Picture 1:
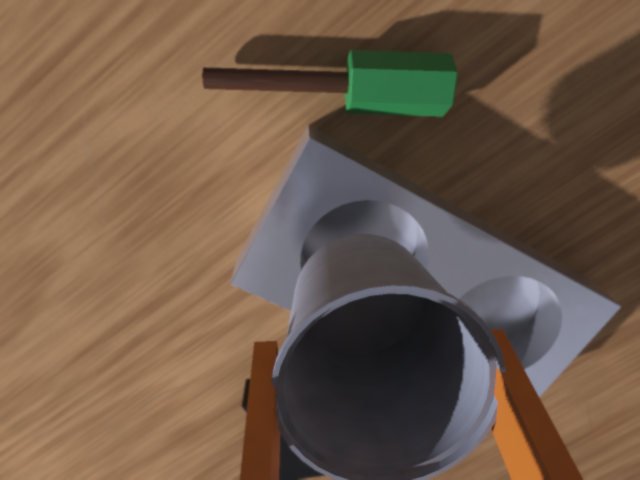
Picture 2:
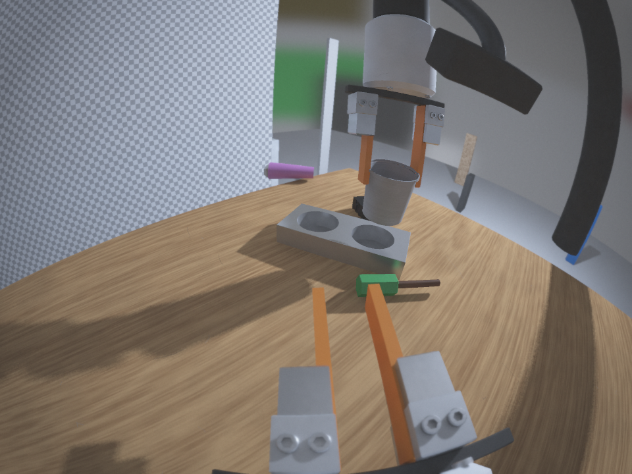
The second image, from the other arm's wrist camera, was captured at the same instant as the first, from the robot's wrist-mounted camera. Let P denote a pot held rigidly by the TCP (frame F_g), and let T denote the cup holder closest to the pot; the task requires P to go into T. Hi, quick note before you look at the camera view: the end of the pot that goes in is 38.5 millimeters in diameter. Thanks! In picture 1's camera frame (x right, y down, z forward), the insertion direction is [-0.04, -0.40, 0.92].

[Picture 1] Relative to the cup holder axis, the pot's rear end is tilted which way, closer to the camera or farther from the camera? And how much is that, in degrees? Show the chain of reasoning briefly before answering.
If it were straight, the pot would be seen about 31° from end-on
It's seen about 26° from end-on
Its rear end leans 31 - 26 = 5° closer to the camera, so its leading end points farther from the camera
=> 5° closer
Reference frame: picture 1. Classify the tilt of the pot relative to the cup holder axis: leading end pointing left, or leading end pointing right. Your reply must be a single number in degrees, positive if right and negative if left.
-2
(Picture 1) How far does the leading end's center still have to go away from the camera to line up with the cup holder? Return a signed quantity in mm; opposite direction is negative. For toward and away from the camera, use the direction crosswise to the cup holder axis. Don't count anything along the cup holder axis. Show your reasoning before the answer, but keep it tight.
Picture 1: leading end at [361, 297], cup holder at [364, 261]
Picture 2: leading end at [382, 213], cup holder at [373, 236]
Let g be the gap along the axis, d the offset away from picture 1's camera, and s the offset to the right in picture 1
s ≈ -3.9 mm
In picture 1 it looks 9.7 mm out along the axis: 0.46 g + 0.89 d + 0.02 s = 9.7
In picture 2 it looks 22.2 mm out along the axis: 0.86 g + 0.4 d - 0.31 s = 22.2
Solving: g = 25.4 mm, d = -2.1 mm
=> 2.1
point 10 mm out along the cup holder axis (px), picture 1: [368, 275]
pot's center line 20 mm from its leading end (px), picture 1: [370, 330]
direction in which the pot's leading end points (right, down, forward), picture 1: [-0.04, -0.31, 0.95]
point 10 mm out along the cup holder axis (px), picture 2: [374, 227]
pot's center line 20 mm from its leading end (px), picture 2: [387, 195]
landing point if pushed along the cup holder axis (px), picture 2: [377, 236]
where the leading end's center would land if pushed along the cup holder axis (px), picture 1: [352, 258]
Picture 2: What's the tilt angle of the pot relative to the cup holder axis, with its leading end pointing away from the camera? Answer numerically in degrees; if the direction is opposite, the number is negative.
5
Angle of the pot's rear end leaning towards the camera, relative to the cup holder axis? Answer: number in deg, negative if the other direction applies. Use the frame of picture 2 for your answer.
5
